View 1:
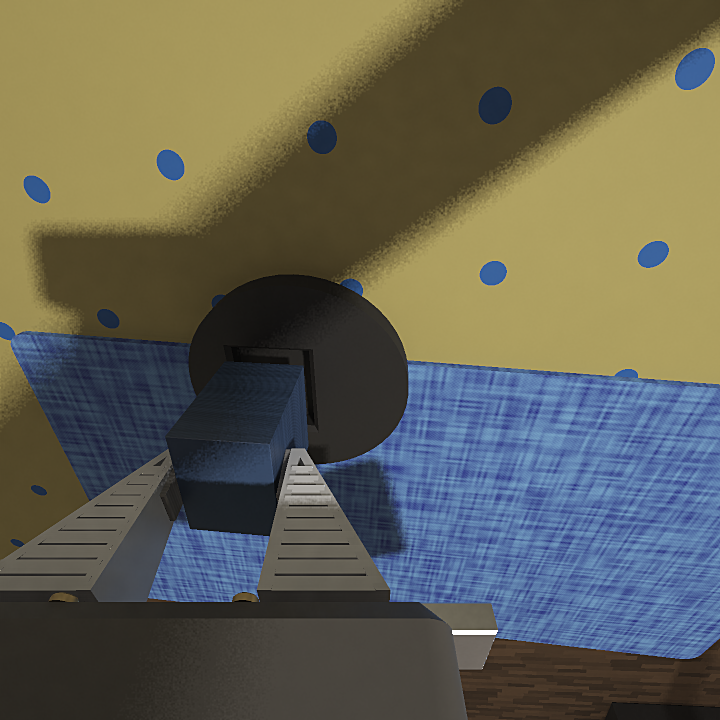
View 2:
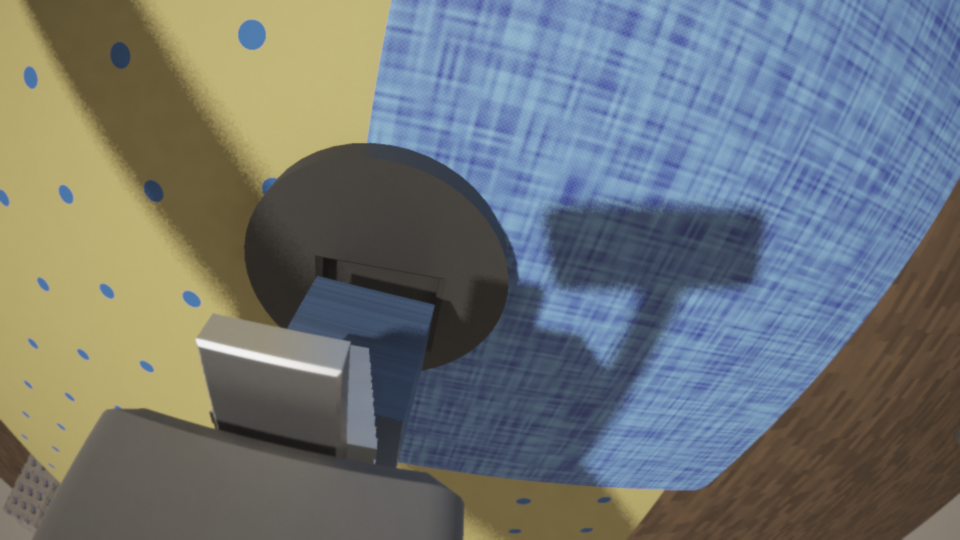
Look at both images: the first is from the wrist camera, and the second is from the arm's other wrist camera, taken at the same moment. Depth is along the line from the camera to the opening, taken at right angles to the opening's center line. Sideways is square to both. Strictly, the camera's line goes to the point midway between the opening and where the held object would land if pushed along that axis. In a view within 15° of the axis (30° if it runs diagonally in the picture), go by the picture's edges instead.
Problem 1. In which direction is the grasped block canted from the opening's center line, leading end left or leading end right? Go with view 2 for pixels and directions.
Right
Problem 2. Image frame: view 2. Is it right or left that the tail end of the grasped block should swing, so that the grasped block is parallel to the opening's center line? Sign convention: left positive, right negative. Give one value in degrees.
-5
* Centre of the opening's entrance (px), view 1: [273, 391]
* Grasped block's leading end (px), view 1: [268, 405]
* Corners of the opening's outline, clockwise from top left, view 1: [229, 349], [307, 353], [313, 428], [244, 424]
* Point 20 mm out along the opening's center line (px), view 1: [259, 425]
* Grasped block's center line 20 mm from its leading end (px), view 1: [252, 438]
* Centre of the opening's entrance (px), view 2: [376, 307]
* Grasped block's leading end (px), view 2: [372, 323]
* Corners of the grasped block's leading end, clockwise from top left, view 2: [317, 275], [434, 304], [422, 366], [318, 340]
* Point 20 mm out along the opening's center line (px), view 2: [364, 350]
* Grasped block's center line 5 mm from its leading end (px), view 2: [367, 334]
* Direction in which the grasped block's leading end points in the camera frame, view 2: [0.11, -0.60, 0.80]
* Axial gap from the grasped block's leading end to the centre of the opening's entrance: 8.4 mm
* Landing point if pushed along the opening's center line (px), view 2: [376, 306]
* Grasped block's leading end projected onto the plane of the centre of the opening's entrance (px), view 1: [274, 391]
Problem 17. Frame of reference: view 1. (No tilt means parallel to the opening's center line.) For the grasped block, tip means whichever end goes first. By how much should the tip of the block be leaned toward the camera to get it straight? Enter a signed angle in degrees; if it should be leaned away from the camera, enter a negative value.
4°
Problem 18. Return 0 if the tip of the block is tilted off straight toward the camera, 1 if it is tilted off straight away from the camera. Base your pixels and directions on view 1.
1
